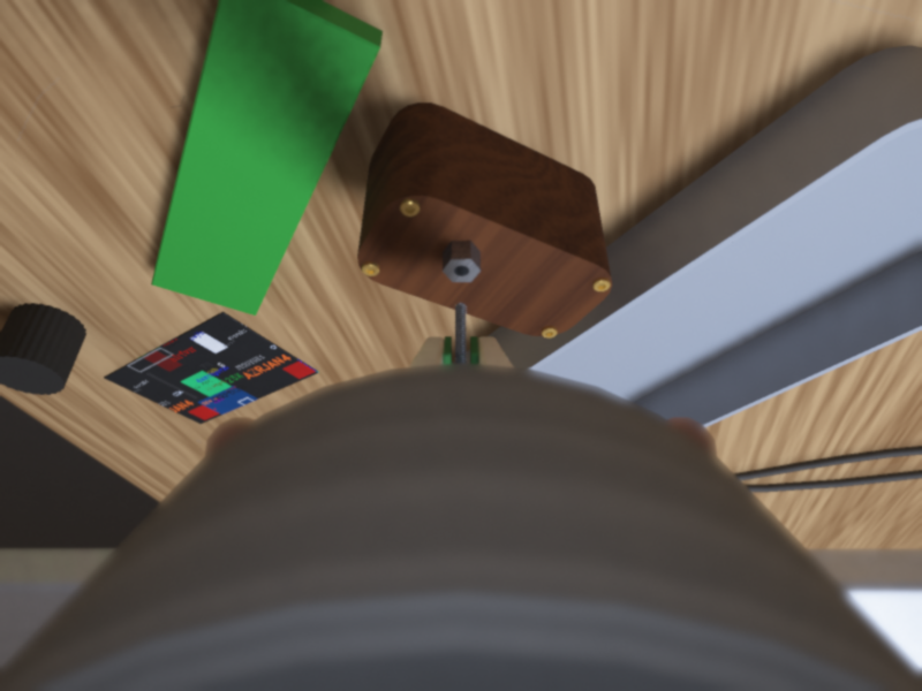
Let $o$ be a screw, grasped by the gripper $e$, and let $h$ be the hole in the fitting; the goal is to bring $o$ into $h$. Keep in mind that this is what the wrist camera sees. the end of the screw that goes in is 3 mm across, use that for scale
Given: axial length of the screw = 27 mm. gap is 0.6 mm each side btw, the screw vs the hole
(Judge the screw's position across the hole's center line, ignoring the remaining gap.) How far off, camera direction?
4.5 mm too far from the camera.
